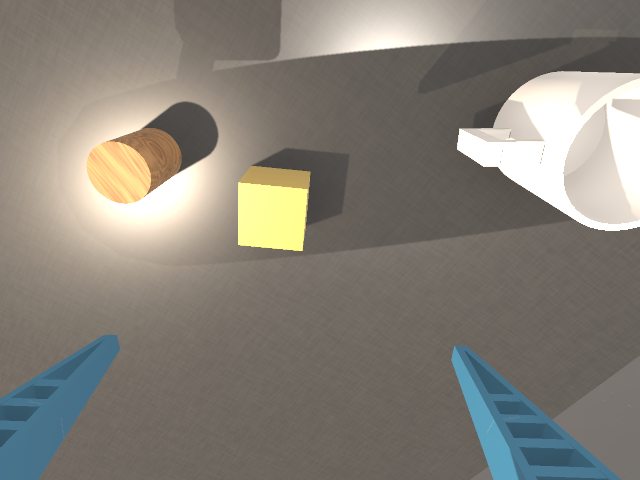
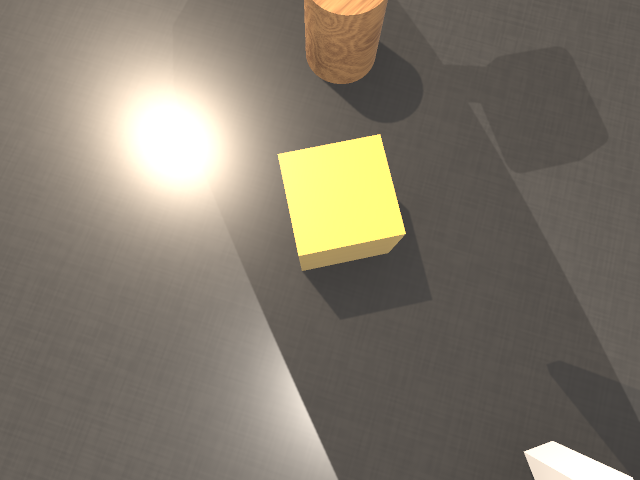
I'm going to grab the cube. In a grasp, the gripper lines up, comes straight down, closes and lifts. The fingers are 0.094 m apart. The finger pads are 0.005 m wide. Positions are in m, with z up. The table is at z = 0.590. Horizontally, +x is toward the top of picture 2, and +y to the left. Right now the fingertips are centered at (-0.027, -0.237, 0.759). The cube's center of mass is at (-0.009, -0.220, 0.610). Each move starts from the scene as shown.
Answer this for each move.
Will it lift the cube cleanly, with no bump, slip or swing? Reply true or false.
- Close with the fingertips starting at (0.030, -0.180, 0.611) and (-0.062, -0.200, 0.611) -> false
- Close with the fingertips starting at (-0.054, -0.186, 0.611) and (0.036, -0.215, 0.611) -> false
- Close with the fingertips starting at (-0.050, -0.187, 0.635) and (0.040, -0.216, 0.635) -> false
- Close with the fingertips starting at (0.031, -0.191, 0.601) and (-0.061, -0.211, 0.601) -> true
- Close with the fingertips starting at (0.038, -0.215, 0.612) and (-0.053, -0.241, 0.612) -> true
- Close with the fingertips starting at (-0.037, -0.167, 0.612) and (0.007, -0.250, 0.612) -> true
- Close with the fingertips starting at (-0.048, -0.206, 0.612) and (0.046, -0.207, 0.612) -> true
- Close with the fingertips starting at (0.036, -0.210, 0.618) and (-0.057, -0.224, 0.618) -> true
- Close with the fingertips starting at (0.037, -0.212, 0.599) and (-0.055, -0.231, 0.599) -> true
